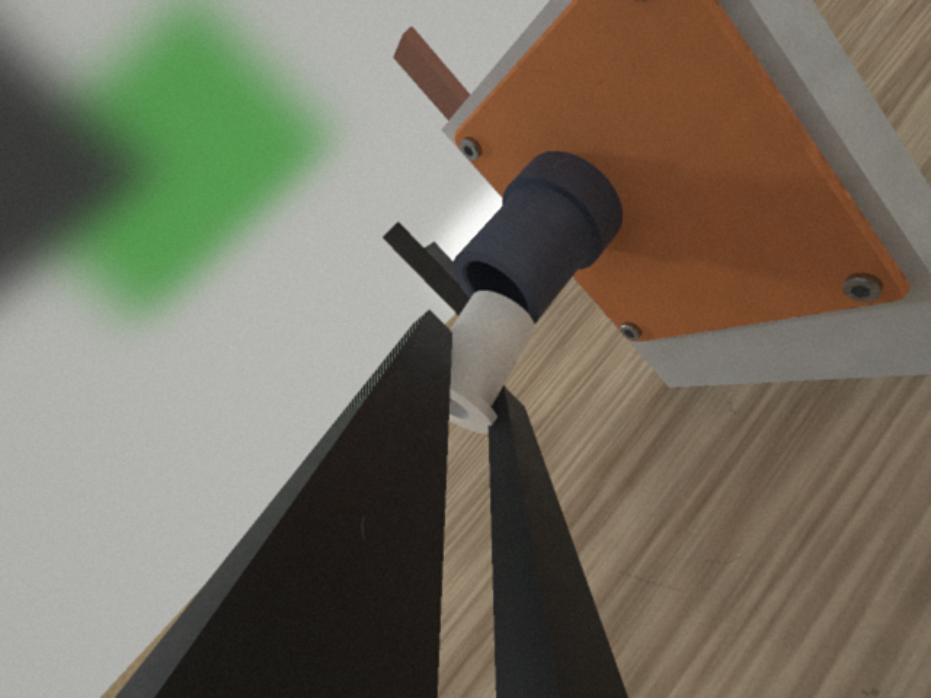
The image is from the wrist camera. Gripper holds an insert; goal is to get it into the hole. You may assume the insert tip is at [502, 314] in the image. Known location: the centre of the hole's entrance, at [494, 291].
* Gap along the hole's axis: 1.1 mm
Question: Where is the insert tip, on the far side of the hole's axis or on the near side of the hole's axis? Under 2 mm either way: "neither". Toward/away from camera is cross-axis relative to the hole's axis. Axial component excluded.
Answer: Far side
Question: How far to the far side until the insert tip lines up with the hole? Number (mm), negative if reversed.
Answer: -3.7
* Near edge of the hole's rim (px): [505, 276]
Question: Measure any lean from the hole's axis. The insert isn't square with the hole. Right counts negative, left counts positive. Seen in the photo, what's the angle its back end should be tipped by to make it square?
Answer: 6.9°
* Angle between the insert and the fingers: 50.9°
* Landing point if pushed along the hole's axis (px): [505, 311]
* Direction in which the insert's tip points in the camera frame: [0.50, -0.79, 0.36]
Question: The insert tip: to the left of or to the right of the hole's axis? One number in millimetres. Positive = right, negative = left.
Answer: 4.5
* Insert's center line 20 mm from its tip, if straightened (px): [446, 383]
